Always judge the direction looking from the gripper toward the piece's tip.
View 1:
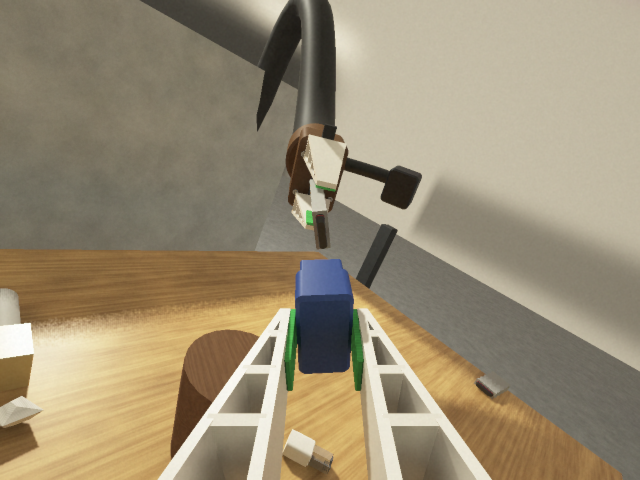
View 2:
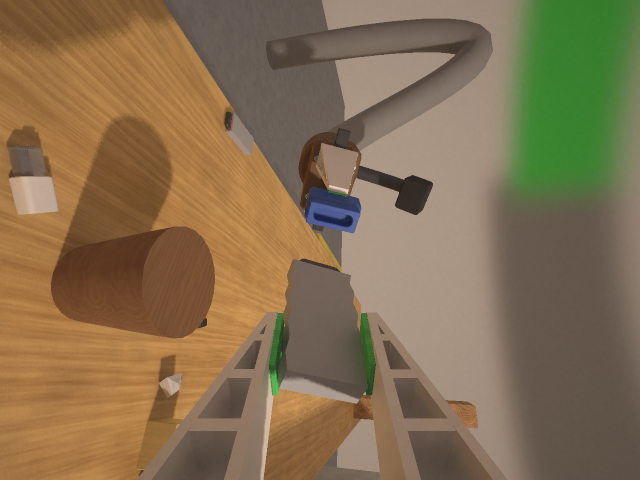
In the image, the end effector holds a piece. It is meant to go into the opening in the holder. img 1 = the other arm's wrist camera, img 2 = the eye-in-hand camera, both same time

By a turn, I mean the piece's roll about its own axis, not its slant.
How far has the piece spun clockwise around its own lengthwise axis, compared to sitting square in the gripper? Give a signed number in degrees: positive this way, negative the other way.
20

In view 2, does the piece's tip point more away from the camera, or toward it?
away
